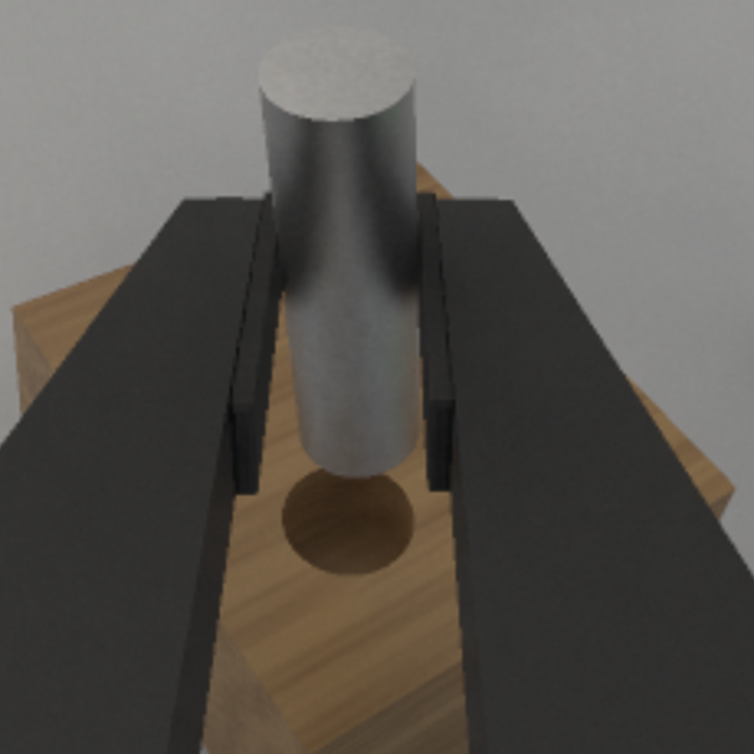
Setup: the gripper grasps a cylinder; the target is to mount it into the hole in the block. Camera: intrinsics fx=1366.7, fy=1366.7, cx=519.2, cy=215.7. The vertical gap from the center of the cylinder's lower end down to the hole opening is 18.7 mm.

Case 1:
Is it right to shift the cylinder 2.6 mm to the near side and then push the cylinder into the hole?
Not yet. That move goes the wrong way. Swing the cylinder's back end 9 deg right, pivoting on its bottom. Shift the cylinder 2.6 mm to the far side. Then push it straight in.
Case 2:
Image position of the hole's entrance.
(348, 518)
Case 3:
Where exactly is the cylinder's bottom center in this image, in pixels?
(360, 427)
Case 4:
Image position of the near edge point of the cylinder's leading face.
(351, 477)
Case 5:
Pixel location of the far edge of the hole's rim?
(358, 465)
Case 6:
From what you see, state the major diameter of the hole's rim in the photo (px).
133 px
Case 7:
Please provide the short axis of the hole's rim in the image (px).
111 px
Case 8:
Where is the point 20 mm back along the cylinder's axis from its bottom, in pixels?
(350, 283)
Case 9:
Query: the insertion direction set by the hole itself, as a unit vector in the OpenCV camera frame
[-0.19, 0.73, 0.66]
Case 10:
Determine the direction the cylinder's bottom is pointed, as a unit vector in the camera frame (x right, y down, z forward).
[-0.04, 0.73, 0.68]
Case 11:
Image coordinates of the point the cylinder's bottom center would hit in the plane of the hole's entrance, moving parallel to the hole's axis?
(340, 537)
